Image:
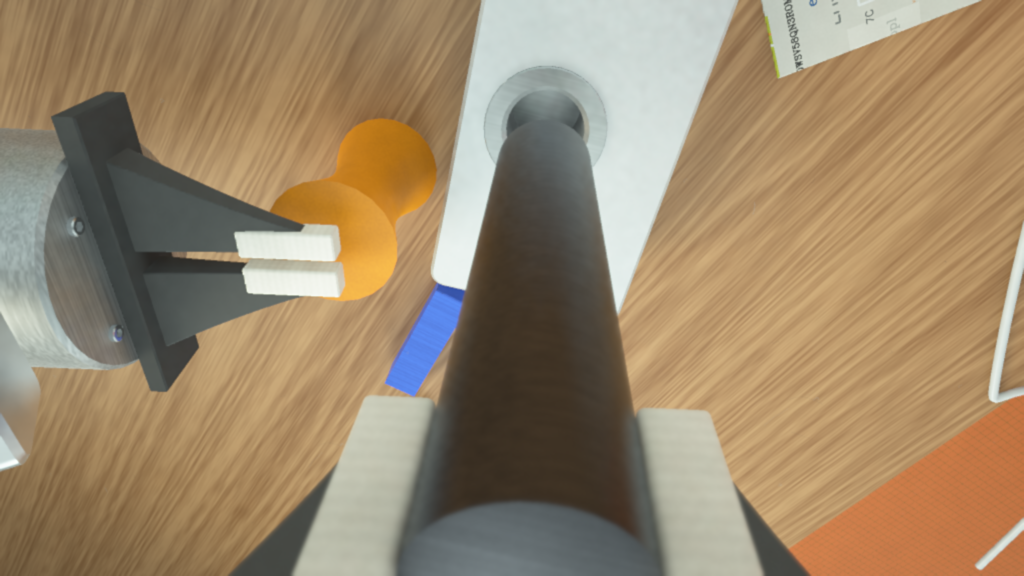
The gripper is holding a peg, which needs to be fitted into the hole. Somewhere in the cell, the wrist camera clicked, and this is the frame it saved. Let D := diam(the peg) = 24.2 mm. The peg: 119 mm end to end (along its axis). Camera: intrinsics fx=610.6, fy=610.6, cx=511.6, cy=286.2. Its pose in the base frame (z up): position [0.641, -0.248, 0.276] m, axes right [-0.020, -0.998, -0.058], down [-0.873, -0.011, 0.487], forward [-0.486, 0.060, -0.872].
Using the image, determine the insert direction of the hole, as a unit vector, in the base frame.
[0.00, 0.00, -1.00]
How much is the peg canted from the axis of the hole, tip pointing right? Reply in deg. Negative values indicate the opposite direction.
0
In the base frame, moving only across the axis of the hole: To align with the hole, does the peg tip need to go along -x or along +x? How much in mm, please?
2.7 mm -x
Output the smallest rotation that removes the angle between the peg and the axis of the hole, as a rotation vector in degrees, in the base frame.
[0, 1, 0]
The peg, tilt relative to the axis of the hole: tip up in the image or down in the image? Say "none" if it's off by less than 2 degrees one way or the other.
none
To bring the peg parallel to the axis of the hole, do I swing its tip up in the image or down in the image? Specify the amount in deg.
1 degree down
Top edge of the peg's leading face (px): [545, 119]
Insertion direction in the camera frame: [0.06, -0.49, 0.87]
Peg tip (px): [543, 166]
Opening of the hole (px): [545, 131]
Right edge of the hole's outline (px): [584, 132]
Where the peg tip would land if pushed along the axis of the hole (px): [545, 123]
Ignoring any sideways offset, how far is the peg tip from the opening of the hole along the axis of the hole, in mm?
Unclear when looking along the axis: about 40 to 61 mm. A side view would help.
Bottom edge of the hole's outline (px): [544, 169]
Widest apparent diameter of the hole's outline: 79 px
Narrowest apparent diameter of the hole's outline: 78 px
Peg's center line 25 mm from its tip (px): [542, 203]
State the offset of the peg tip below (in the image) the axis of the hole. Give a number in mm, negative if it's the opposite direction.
-2.7
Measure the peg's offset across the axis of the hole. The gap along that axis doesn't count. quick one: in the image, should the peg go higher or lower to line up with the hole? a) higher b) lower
b
